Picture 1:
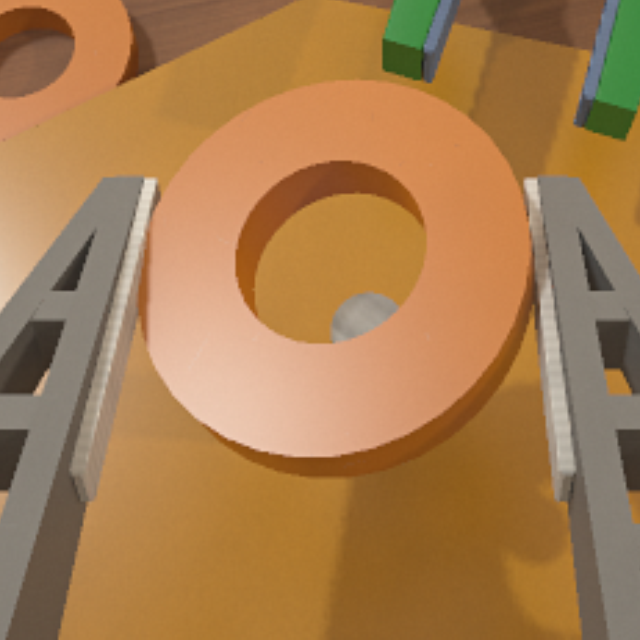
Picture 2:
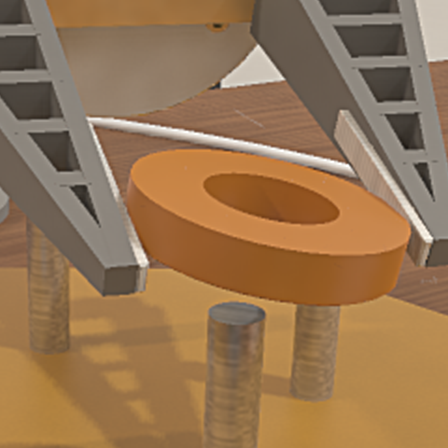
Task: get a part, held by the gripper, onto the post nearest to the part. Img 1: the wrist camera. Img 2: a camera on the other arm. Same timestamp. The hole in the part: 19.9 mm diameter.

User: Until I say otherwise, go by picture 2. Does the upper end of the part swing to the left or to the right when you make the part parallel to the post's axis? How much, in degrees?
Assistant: 9° left

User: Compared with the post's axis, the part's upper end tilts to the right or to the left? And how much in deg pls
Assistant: 9° right

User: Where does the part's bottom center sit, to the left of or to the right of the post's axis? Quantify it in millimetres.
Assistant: 2.8 mm right

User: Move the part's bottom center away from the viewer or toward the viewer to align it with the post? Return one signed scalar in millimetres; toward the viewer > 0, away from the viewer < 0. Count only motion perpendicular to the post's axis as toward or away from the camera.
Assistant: -1.0

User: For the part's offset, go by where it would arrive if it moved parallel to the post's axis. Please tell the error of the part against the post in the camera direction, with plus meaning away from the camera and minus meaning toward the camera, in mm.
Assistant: -1.0 mm

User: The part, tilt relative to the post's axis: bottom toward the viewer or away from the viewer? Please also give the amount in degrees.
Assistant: 1° toward
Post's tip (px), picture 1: (368, 329)
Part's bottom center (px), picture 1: (344, 277)
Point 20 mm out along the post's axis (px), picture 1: (363, 263)
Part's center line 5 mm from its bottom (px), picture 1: (335, 257)
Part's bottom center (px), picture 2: (260, 246)
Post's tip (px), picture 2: (236, 313)
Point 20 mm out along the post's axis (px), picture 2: (243, 183)
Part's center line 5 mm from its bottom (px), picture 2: (267, 214)
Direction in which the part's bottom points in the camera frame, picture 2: [-0.20, 0.88, 0.44]
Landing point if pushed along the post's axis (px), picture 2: (255, 316)
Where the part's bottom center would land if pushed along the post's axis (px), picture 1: (348, 312)
